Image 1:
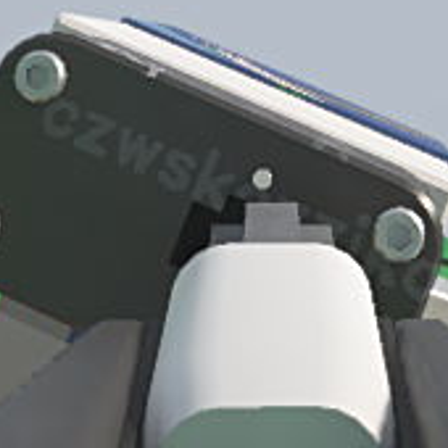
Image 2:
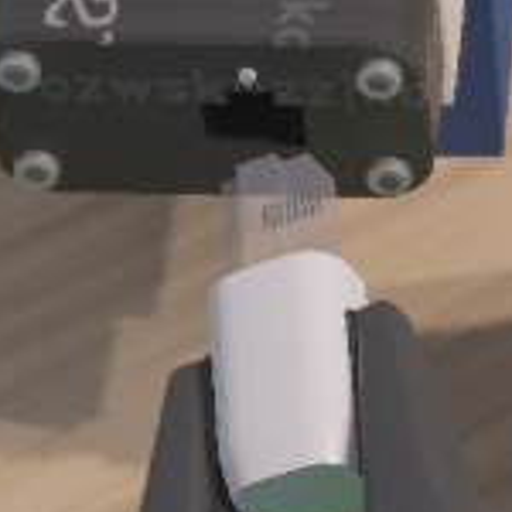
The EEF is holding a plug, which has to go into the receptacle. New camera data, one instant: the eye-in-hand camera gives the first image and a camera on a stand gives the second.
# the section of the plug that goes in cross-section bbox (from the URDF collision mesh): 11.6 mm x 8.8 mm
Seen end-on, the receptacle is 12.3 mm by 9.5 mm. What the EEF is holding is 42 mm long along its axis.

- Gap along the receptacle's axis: 1.19 cm
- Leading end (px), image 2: [277, 180]
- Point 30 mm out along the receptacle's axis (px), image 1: [185, 310]
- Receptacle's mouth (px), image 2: [254, 124]
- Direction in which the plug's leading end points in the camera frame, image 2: [-0.12, -0.81, 0.57]
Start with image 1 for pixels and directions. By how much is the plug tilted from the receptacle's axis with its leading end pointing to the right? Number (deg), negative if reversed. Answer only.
-5
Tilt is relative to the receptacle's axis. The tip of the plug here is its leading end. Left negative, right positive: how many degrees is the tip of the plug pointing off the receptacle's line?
-5°
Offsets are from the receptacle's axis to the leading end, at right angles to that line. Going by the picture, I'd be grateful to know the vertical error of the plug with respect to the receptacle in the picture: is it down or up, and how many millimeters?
Up, 1.5 mm
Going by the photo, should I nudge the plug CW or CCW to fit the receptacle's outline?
Nudge it 22° CW.
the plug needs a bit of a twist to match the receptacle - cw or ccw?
cw
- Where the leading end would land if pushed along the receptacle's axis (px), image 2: [288, 105]
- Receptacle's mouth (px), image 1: [231, 255]
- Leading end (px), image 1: [271, 258]
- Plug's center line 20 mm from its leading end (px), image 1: [270, 347]
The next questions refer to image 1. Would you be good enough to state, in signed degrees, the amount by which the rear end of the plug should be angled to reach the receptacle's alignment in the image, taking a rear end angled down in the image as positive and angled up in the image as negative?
-12°
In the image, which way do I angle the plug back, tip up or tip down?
Tip down
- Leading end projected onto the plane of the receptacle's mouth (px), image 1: [282, 241]
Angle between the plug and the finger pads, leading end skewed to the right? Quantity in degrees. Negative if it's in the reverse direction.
0
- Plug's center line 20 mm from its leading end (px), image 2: [289, 325]
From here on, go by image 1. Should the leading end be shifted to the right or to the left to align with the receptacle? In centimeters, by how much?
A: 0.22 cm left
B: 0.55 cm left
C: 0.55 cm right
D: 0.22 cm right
B
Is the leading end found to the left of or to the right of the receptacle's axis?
Right
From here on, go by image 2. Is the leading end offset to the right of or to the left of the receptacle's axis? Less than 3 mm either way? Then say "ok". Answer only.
Right
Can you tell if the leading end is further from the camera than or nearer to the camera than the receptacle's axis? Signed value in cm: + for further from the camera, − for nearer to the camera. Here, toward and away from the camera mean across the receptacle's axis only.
-0.43
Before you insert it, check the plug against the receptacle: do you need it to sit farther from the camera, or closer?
Farther
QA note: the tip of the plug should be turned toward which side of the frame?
Right
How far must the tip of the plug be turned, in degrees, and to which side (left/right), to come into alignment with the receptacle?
11 degrees, right
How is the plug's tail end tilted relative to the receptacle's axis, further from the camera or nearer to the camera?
Further
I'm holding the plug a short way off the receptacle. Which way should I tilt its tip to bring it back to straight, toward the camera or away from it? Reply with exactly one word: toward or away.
away
